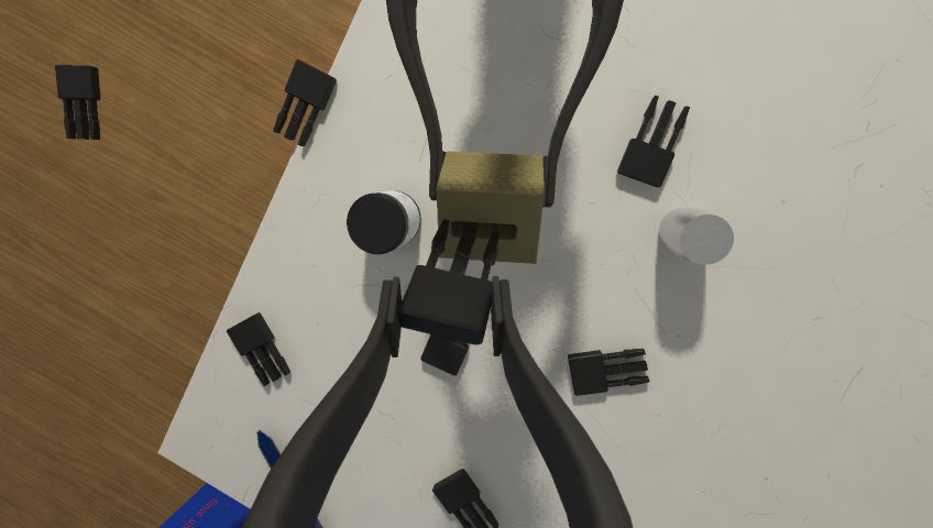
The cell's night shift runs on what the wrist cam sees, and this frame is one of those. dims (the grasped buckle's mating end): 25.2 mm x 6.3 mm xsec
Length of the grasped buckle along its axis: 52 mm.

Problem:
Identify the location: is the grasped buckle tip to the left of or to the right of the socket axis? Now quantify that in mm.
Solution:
Left, 5 mm
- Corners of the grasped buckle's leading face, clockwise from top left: (443, 218), (499, 231), (496, 243), (441, 230)
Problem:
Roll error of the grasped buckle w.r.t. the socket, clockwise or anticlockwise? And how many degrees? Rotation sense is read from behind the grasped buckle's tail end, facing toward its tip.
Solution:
Clockwise, 7°
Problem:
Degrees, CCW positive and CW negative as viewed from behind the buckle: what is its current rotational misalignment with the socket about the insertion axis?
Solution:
-7°
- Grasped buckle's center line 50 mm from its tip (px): (441, 324)
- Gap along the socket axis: 4 mm
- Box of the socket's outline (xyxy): [450, 220, 517, 240]
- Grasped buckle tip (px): (470, 231)
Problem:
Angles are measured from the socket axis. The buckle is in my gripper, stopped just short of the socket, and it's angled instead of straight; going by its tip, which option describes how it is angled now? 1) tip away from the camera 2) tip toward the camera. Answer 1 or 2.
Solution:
2
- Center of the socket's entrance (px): (483, 230)
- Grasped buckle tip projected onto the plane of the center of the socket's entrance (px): (471, 226)
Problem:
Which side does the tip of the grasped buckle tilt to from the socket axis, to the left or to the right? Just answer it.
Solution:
Right
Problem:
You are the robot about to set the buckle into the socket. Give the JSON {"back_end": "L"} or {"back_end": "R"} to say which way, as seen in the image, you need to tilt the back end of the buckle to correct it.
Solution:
{"back_end": "R"}
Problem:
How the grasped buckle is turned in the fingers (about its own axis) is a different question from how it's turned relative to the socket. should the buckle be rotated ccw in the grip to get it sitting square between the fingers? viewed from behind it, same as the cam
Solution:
yes
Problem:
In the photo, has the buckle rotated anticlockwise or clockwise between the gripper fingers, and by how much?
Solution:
It has rotated 7° clockwise between the fingers.
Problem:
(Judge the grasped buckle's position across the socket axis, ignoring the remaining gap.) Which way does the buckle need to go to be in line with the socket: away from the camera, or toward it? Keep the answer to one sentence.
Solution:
It needs to go away from the camera.
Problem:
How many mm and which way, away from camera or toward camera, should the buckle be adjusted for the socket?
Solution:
1 mm away from the camera.
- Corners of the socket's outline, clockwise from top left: (450, 220), (517, 224), (516, 240), (451, 236)
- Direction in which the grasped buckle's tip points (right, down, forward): [0.20, -0.66, 0.72]
